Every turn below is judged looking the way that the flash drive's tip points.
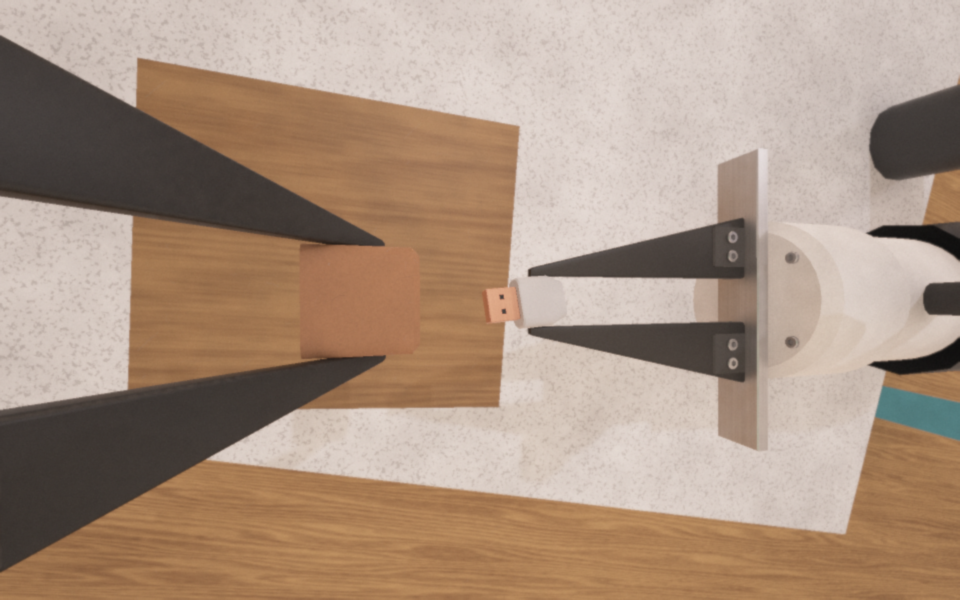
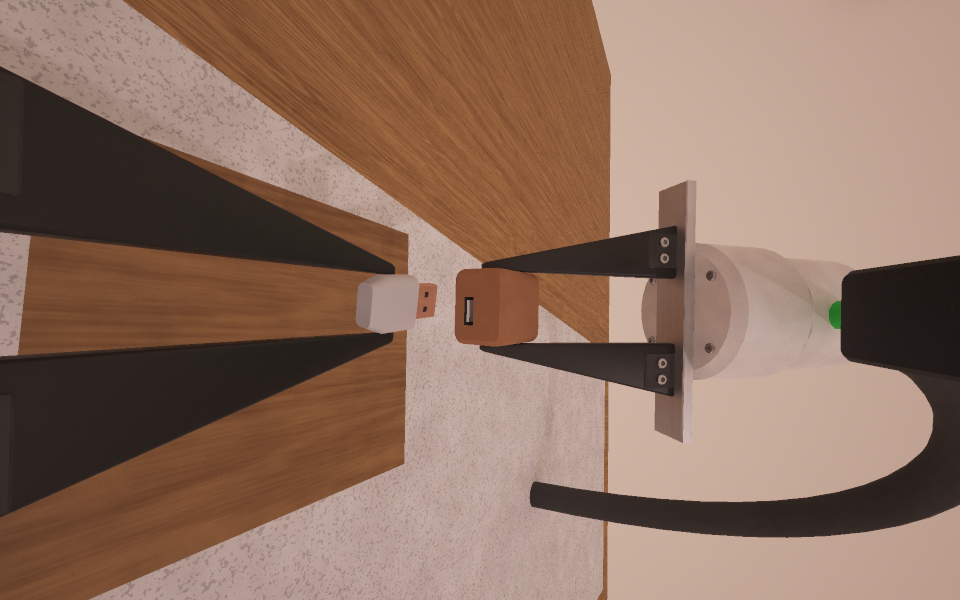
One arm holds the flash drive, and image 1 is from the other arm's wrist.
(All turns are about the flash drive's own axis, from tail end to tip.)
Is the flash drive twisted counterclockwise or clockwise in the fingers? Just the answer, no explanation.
clockwise
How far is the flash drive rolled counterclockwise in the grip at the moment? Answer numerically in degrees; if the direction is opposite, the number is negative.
-11
